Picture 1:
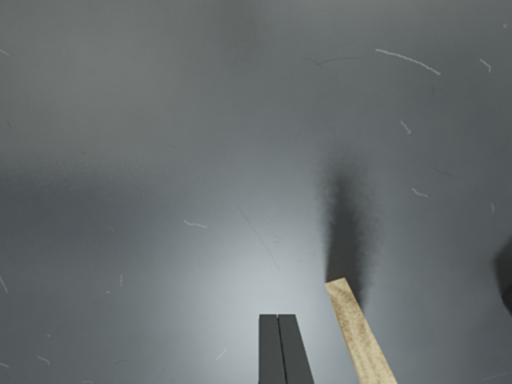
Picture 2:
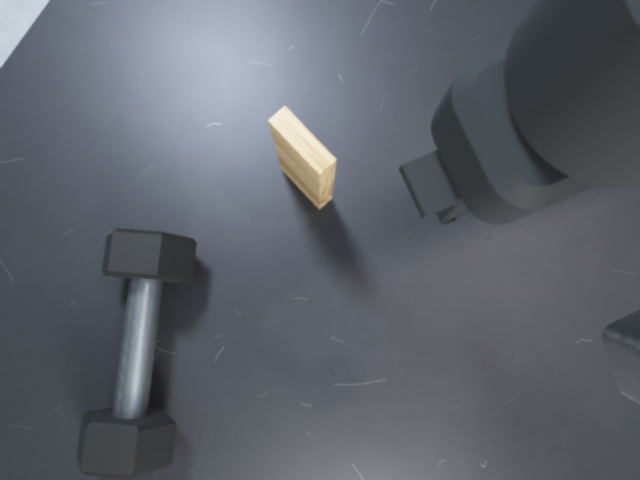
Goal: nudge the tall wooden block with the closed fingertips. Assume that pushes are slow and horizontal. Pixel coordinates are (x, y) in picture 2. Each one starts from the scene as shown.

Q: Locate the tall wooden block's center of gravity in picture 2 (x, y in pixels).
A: [304, 165]

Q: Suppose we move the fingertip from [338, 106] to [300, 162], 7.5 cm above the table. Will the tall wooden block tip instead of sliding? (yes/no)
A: yes

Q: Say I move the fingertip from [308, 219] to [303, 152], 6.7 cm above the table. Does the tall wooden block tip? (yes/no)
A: yes
